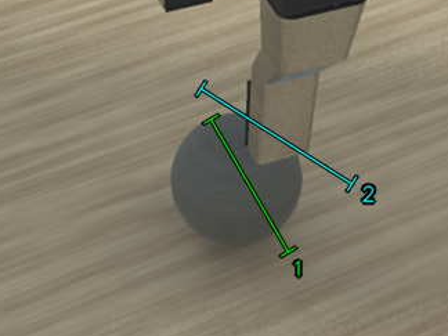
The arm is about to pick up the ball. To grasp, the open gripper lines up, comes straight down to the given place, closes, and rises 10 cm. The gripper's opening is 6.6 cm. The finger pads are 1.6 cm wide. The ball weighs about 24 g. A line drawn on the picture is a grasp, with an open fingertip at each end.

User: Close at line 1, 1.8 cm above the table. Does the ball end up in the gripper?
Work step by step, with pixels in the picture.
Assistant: Open fingertips: (210, 119) and (288, 252)
Way in: clear.
The fingers overlap it by 2.5 cm from their tips.
Width at the pads: 4.1 cm
Once gripped, the pads press on it head-on.
Weight: about 24 g
Center of mass: (236, 179), 0.4 cm horizontally from the middle of where it's gripped
The pads can hold that.
Answer: Yes
